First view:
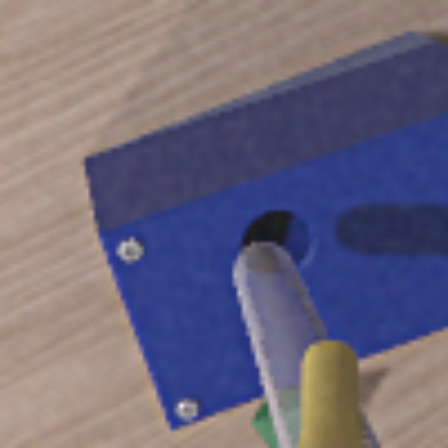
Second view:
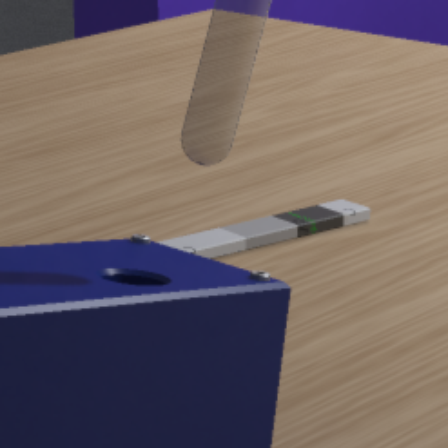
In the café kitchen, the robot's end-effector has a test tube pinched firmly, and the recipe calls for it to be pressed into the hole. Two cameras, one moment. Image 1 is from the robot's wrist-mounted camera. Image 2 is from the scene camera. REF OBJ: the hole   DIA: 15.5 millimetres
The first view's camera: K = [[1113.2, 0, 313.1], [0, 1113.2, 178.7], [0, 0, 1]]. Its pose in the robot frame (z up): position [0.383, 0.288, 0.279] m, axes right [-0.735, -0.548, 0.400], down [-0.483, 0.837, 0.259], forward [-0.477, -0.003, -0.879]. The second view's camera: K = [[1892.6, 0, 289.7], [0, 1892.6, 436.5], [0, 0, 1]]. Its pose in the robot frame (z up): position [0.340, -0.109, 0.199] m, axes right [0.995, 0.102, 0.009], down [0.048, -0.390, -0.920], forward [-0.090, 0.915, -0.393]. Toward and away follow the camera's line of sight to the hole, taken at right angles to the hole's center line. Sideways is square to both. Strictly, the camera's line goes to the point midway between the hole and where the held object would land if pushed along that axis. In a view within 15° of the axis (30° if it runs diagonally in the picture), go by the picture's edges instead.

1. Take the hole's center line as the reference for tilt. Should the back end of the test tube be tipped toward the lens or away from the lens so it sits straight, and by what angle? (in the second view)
Away from the lens, 3°
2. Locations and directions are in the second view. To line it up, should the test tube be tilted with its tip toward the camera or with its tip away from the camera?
Tilt it 3° with its tip toward the camera.
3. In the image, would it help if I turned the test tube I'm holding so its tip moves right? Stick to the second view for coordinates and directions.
Yes
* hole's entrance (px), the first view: (278, 244)
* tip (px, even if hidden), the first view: (261, 264)
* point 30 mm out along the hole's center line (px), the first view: (311, 300)
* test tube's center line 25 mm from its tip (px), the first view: (276, 304)
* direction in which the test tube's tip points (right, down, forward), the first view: [-0.15, -0.21, 0.97]
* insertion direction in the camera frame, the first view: [-0.25, -0.32, 0.92]
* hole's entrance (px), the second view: (133, 277)
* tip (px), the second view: (200, 163)
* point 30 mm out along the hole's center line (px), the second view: (146, 148)
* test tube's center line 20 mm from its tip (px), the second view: (222, 78)
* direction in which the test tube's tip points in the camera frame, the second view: [-0.27, 0.91, 0.31]
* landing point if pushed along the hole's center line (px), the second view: (187, 284)
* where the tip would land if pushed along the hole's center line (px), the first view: (235, 215)
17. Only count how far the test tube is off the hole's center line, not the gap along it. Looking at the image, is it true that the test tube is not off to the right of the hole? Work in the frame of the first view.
Yes
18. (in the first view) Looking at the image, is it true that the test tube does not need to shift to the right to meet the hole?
No
